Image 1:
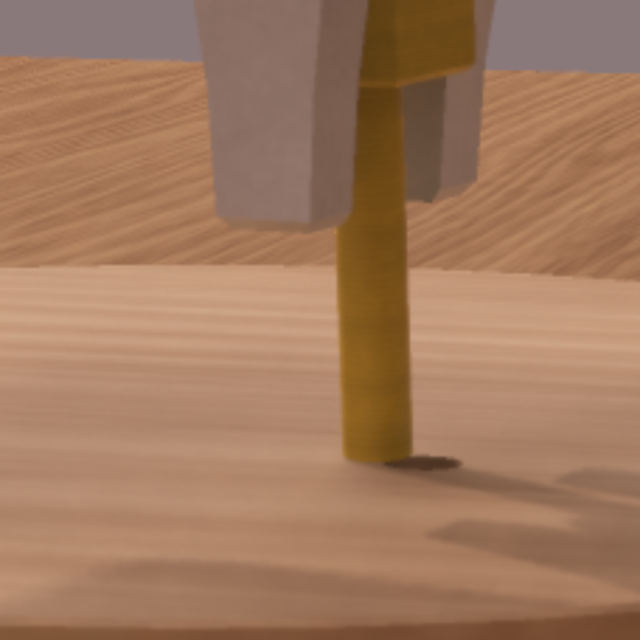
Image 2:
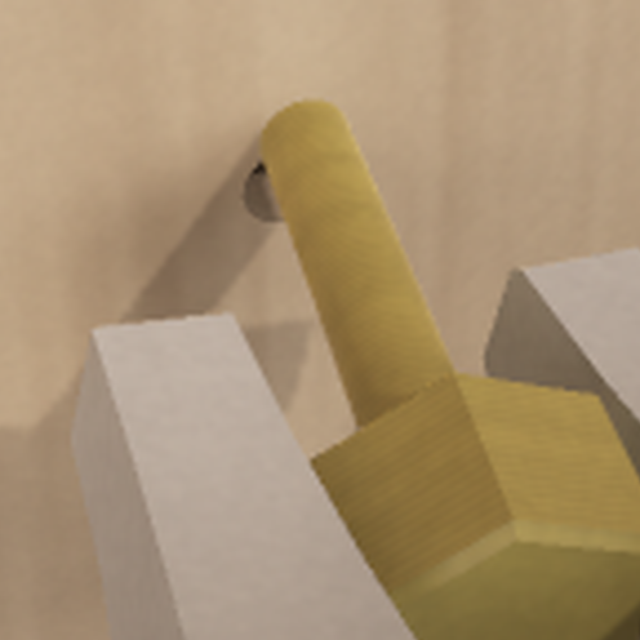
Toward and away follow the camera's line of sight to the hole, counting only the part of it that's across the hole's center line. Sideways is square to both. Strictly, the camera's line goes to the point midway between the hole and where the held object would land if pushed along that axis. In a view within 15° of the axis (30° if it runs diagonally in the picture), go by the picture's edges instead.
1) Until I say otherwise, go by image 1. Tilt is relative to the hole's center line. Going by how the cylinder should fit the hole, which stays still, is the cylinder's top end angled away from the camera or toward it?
The top end is angled 5 degrees toward the camera.
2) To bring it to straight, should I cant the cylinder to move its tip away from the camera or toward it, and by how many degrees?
Tip toward the camera, 5°
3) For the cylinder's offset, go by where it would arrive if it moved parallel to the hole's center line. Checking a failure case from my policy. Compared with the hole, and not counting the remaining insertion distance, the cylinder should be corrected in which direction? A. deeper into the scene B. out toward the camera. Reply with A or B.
B
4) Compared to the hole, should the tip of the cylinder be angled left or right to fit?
Left.
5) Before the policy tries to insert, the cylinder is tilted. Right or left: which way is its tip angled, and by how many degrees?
Right, 2 degrees
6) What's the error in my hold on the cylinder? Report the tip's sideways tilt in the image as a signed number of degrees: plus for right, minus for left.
2°
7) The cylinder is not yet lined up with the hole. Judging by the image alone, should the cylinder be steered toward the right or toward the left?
Toward the right
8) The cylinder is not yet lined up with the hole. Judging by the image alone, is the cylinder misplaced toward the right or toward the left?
Toward the left
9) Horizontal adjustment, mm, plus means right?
2.9 mm
